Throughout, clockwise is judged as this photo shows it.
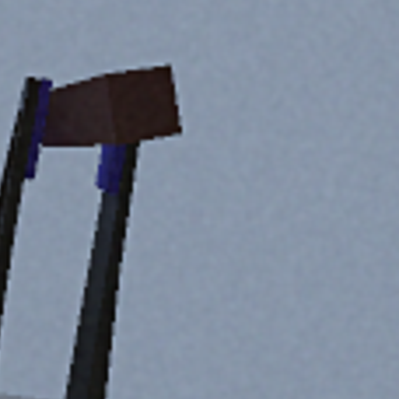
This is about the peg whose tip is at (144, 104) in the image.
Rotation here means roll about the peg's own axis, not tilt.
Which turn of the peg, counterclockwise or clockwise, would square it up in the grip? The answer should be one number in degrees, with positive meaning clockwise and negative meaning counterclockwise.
20
